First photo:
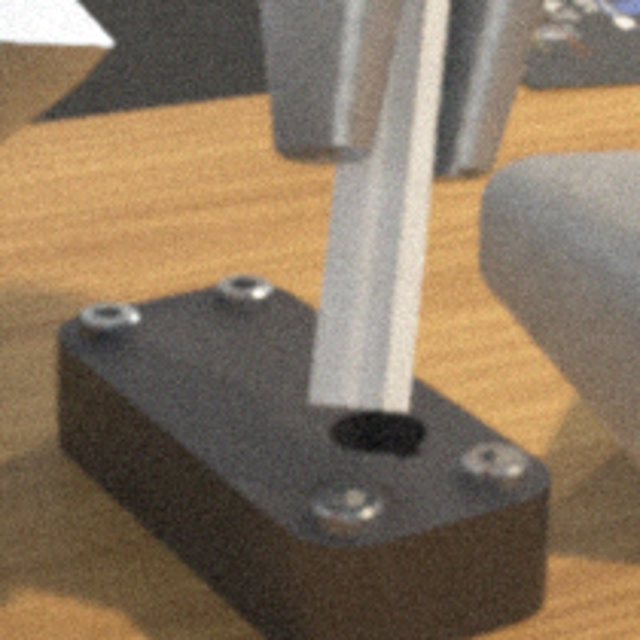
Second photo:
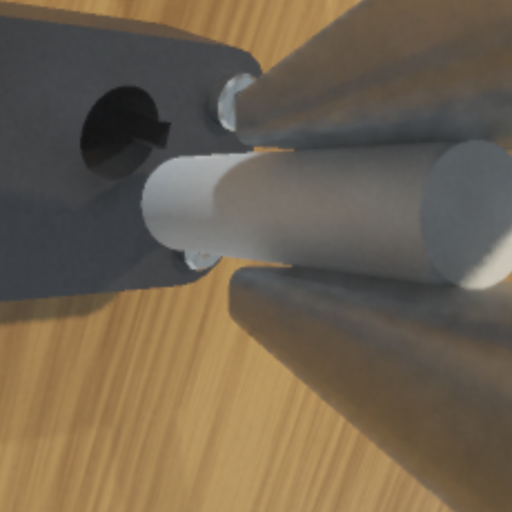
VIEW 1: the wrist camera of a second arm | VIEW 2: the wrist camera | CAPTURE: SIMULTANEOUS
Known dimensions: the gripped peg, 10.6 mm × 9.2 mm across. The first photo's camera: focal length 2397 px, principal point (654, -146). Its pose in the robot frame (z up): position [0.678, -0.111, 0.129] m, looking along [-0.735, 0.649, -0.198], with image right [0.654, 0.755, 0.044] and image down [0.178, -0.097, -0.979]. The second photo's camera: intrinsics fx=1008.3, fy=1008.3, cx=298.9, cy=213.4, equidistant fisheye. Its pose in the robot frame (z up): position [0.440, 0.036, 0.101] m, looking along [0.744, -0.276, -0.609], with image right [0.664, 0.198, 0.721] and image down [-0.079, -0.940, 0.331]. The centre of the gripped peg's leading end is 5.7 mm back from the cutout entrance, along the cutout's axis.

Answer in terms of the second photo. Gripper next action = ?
Tilt the gripped peg's tail end 10.4° toward the bottom of the picture and 23.8° to the far side, pivoting on its tip. Move the gripped peg 0.3 cm toward the top of the picture and 0.7 cm to the near side. Then slide it straight in.
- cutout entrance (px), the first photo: (378, 431)
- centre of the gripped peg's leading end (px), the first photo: (358, 407)
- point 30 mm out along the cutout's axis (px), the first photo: (385, 133)
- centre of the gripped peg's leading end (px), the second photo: (184, 203)
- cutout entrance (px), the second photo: (120, 133)
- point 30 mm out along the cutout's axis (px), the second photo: (354, 240)
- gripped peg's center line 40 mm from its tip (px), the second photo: (444, 213)
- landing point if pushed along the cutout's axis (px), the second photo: (148, 185)
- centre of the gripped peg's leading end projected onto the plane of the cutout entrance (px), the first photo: (356, 465)

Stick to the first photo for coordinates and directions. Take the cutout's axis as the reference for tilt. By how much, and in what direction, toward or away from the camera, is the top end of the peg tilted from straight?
25.4° away from the camera
